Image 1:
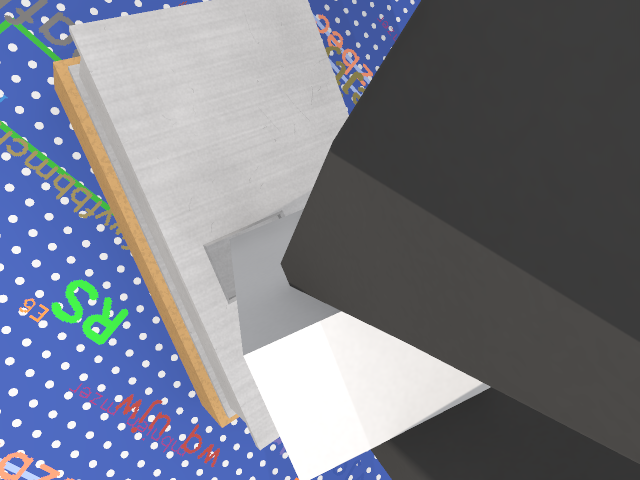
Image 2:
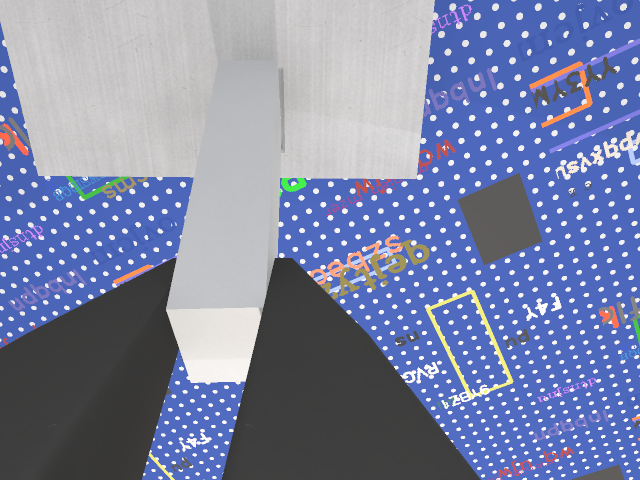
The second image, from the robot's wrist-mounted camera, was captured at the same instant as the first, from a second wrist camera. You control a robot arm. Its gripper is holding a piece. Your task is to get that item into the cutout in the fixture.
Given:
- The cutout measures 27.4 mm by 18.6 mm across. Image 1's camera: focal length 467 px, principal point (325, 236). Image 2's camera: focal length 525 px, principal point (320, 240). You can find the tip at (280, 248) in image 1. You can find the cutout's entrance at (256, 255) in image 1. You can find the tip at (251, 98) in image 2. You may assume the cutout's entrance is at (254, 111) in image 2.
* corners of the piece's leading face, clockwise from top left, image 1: (229, 239), (309, 206), (329, 258), (252, 291)
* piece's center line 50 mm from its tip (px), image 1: (308, 285)
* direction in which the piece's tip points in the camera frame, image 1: [-0.21, -0.13, 0.97]
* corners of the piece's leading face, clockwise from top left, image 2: (218, 60), (277, 59), (281, 133), (228, 133)
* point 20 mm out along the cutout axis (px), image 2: (247, 126)
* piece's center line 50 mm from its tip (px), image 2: (240, 199)
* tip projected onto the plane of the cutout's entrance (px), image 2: (254, 94)
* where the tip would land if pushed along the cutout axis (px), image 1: (271, 248)
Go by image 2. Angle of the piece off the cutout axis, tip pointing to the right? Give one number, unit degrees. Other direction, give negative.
-1
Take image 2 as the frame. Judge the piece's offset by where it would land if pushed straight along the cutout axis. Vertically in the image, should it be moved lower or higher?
Lower
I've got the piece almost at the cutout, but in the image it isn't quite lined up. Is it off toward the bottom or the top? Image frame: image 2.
top
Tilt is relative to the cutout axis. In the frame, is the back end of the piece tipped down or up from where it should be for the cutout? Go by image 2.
down
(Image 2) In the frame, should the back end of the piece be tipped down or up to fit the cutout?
up
